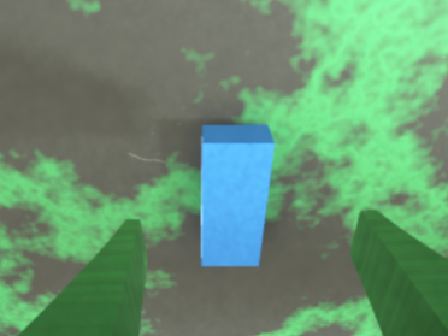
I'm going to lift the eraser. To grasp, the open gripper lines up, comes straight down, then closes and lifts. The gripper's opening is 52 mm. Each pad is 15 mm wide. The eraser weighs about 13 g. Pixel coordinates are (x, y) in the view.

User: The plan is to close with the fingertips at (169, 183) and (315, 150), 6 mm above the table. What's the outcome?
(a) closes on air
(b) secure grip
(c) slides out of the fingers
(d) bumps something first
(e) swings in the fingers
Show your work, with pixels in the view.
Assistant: Way in: clear.
The fingers overlap it by 6 mm from their tips.
Width at the pads: 27 mm
Once gripped, the pads press on it head-on.
Weight: about 13 g
Center of mass: (232, 200), 15 mm horizontally from the middle of where it's gripped
The pads can hold that.
Answer: b
